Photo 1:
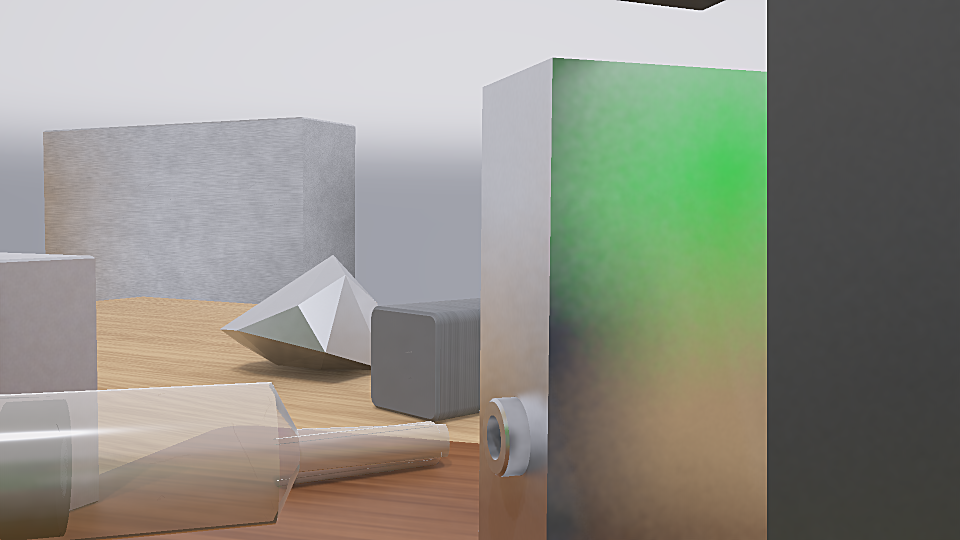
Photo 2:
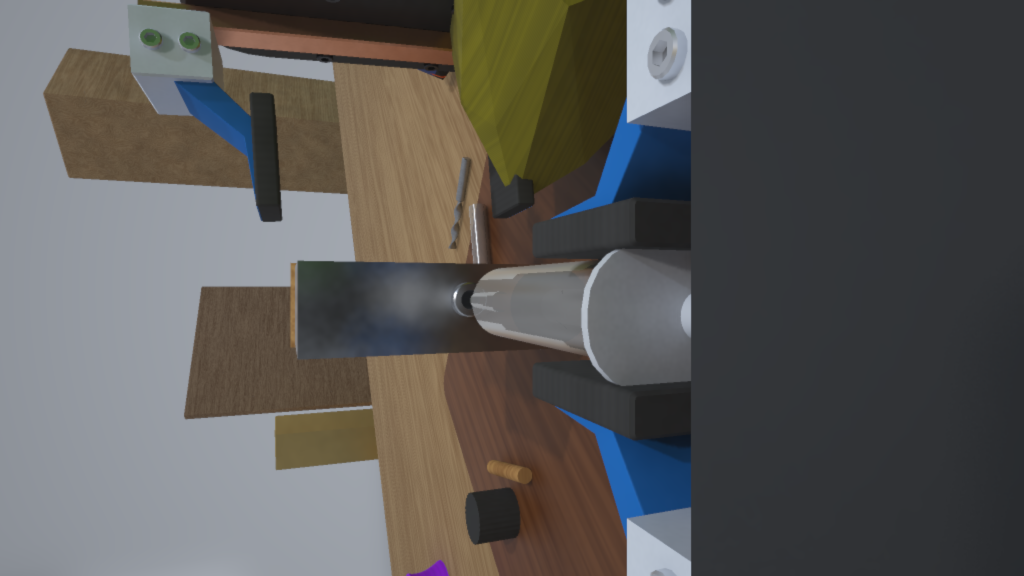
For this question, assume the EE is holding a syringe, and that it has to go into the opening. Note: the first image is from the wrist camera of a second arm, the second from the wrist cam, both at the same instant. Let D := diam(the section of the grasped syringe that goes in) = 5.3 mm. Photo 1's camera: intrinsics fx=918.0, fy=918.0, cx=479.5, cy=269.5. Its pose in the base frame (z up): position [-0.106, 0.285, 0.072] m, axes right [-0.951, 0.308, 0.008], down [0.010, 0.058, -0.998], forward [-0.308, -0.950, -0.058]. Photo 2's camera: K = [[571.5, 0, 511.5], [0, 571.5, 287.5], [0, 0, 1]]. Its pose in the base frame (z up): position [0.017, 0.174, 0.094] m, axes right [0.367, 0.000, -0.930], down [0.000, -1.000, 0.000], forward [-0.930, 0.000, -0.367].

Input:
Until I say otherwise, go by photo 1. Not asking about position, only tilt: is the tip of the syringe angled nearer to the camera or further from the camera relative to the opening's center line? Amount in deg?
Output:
0.1° nearer
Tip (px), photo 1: (445, 440)
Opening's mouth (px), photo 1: (493, 437)
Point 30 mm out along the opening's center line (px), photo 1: (261, 453)
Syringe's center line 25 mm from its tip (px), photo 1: (247, 454)
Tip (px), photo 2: (477, 300)
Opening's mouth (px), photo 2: (470, 299)
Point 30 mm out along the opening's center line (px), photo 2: (506, 302)
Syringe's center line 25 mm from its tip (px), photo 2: (509, 302)
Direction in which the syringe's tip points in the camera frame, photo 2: [-0.37, 0.00, 0.93]
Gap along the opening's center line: 7 mm
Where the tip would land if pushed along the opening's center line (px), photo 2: (470, 299)
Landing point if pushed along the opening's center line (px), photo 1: (493, 436)
